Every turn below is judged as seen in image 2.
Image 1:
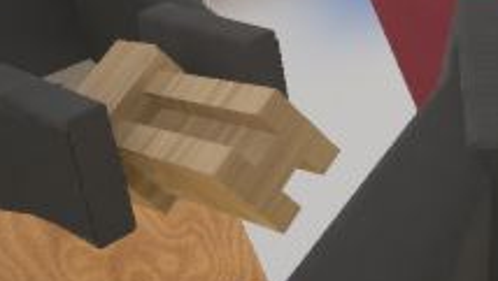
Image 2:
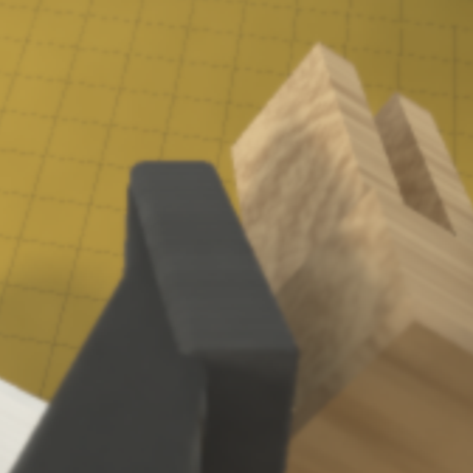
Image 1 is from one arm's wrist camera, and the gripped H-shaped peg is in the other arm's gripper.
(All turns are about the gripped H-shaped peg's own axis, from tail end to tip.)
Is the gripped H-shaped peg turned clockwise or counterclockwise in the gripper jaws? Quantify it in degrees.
clockwise, 31°

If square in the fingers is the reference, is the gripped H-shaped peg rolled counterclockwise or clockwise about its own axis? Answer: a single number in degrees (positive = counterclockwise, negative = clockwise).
-31

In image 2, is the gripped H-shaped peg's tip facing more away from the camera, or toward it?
away
